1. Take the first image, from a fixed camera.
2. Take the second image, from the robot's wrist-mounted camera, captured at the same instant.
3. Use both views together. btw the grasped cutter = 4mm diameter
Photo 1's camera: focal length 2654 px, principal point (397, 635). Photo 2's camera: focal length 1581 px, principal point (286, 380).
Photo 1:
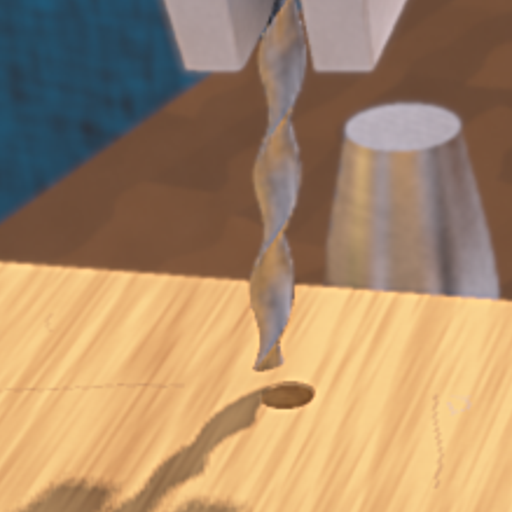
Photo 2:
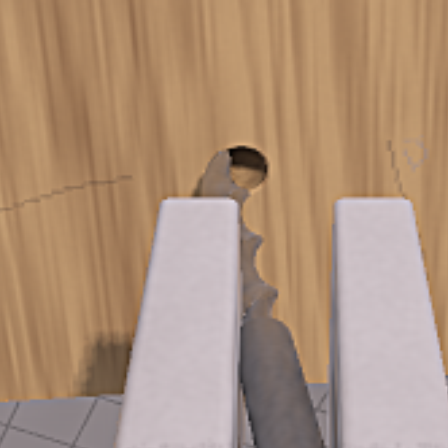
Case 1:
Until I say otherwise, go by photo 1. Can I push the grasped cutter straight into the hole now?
No. Swing the grasped cutter's back end 7 degrees left and 8 degrees toward the camera, pivoting on its leading end. Shift the grasped cutter 0.14 cm right and 0.19 cm toward the camera. Then guide it straight in.
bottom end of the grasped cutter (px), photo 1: (268, 365)
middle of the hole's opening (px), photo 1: (287, 395)
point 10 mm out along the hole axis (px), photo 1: (279, 291)
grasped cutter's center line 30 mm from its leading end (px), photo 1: (284, 20)
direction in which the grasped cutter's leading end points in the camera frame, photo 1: [-0.06, 0.90, 0.43]
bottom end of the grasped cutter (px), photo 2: (218, 171)
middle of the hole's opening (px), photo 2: (241, 171)
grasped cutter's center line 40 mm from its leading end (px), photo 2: (274, 387)
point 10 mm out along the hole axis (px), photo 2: (246, 233)
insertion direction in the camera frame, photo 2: [-0.06, -0.61, 0.79]
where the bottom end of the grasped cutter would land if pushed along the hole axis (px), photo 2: (218, 159)
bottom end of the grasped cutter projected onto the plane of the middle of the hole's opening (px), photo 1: (270, 386)
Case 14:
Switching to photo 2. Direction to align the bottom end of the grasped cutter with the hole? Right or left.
right
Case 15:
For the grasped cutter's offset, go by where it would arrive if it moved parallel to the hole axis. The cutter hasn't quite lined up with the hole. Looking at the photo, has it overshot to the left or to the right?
It has overshot to the left.
